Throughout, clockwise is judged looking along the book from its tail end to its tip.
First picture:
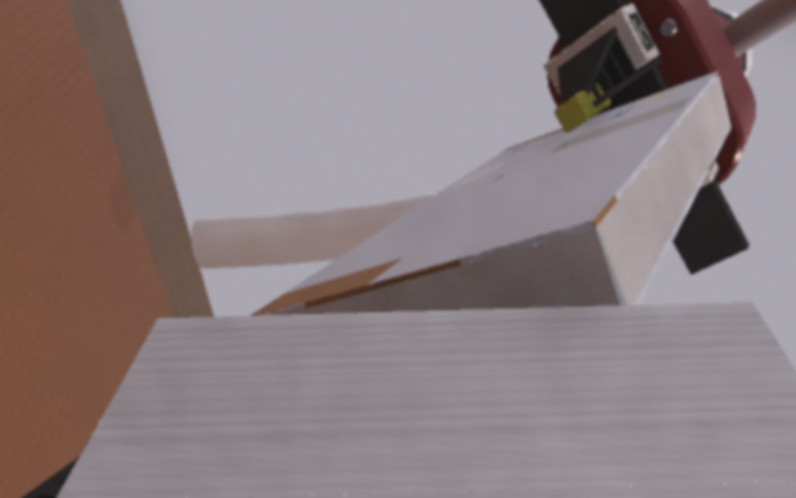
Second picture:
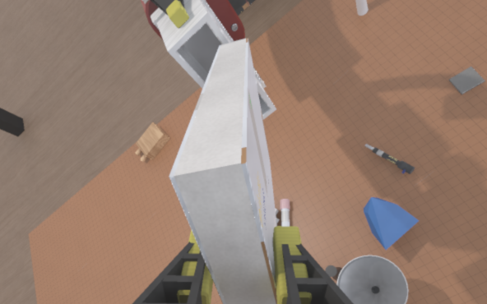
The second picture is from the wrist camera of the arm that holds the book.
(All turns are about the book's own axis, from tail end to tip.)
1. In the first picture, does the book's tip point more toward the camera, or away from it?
toward
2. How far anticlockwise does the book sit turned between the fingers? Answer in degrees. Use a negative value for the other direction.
+12.8
